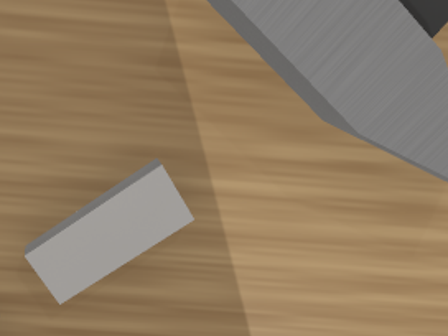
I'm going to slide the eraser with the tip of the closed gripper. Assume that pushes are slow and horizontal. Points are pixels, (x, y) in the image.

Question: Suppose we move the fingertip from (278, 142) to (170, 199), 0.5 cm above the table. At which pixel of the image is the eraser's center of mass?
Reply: (107, 233)

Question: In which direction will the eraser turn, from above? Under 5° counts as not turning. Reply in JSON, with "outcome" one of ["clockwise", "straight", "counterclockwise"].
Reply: {"outcome": "straight"}
